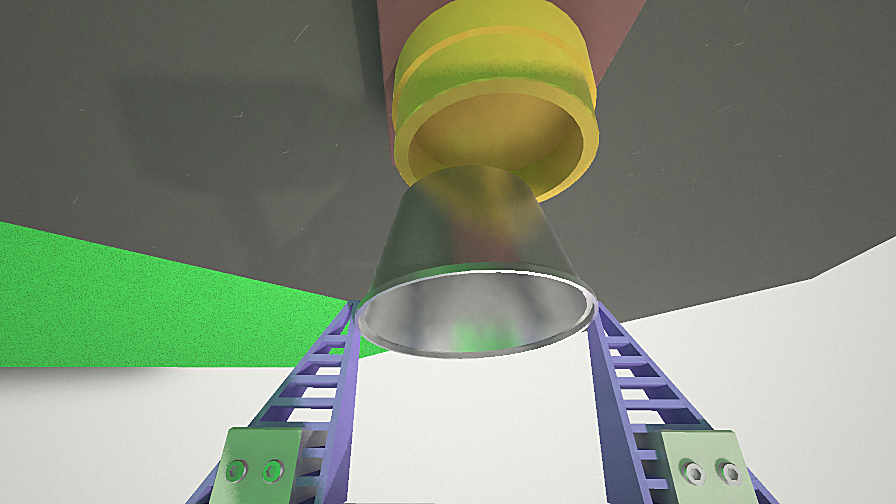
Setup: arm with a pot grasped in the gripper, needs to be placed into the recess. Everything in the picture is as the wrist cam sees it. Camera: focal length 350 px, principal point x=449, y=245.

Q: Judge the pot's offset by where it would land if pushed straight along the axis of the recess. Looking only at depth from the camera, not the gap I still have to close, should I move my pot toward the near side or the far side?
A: Toward the near side.

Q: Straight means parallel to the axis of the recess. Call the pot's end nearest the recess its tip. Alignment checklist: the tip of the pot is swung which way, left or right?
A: left

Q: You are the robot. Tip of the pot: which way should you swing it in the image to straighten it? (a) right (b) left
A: a

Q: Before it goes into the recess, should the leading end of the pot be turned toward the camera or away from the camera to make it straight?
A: toward

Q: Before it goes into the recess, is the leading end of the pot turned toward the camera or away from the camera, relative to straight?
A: away
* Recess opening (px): x=493, y=162
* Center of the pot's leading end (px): x=466, y=215
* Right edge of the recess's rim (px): x=580, y=157
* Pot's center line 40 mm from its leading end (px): x=474, y=321
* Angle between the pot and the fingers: 5 degrees
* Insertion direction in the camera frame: [0.01, -0.91, 0.42]
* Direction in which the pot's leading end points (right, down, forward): [-0.03, -0.84, 0.55]
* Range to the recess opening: 12.4 cm
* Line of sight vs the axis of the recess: 52 degrees

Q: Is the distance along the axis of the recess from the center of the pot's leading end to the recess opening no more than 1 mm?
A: No
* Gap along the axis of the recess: 13 mm
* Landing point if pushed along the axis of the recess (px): x=466, y=184
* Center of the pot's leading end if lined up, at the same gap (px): x=495, y=195
